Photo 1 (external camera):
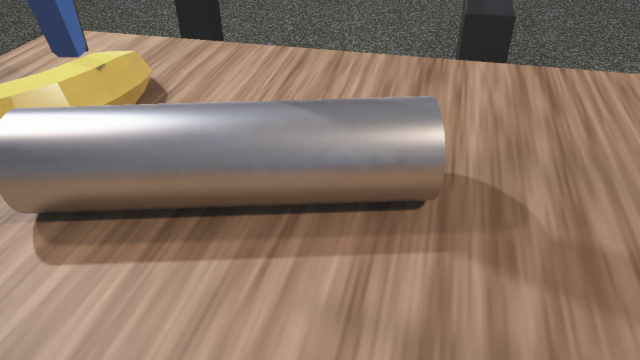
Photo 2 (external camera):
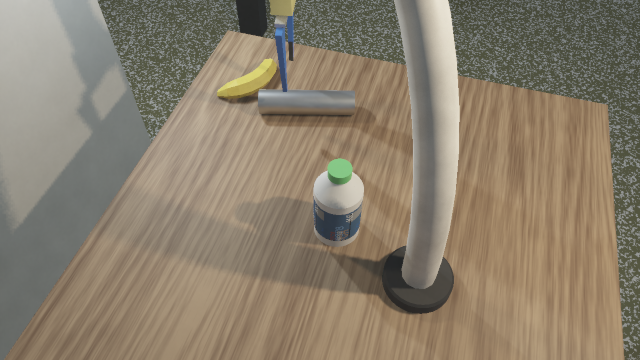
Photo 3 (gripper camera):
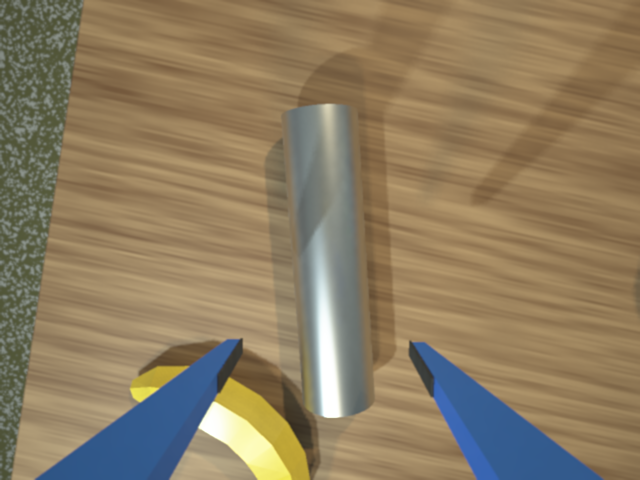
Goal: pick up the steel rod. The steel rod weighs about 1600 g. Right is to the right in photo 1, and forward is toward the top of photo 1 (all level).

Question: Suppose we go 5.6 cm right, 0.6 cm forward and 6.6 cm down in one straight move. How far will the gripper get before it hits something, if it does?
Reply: All the way
